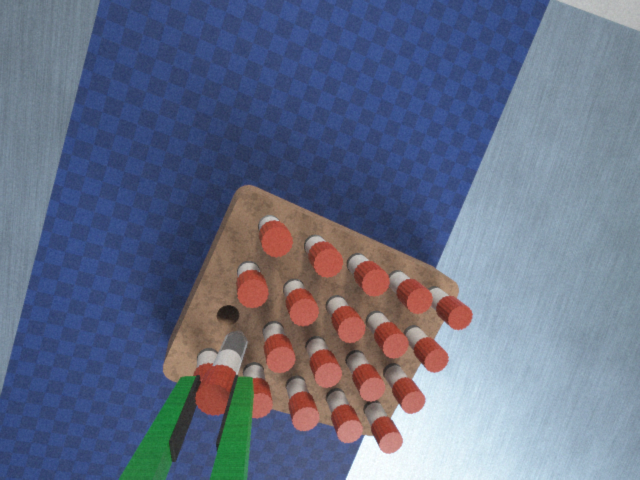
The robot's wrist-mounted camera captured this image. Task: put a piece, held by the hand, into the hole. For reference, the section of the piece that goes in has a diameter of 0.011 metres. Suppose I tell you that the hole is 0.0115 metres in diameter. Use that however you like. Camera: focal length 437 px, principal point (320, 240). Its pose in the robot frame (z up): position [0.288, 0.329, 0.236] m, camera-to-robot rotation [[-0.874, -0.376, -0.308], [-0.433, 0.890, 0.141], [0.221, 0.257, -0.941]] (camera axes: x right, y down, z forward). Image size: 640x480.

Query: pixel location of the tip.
(239, 332)
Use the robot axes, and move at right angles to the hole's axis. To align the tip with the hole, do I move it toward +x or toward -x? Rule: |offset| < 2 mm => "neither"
+x
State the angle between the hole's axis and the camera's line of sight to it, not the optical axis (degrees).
25 degrees
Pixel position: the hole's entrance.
(228, 315)
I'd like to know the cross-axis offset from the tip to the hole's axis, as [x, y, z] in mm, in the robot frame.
[6.3, -1.3, 0.0]
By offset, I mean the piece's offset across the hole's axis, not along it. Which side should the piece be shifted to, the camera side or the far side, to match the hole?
The camera side, 4 mm.
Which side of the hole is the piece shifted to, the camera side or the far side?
The far side, 4 mm.
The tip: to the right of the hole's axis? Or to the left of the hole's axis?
Right
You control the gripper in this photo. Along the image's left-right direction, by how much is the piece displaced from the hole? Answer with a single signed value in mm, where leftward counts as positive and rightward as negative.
-5 mm
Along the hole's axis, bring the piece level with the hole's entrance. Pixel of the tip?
(238, 321)
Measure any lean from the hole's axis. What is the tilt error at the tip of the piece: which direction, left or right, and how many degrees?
Right, 13°
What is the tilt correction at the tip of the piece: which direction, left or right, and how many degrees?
Left, 13°
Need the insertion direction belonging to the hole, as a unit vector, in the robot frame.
[0.00, 0.00, -1.00]
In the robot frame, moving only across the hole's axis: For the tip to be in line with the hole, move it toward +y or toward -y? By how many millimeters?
-y, 1 mm
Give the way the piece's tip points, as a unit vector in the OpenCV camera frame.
[0.00, -0.27, 0.96]
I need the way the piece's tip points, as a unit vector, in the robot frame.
[-0.20, -0.10, -0.97]
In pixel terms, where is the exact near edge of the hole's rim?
(227, 305)
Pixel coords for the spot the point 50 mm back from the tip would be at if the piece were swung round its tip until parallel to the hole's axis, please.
(245, 391)
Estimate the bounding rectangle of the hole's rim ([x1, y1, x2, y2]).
[216, 305, 239, 325]
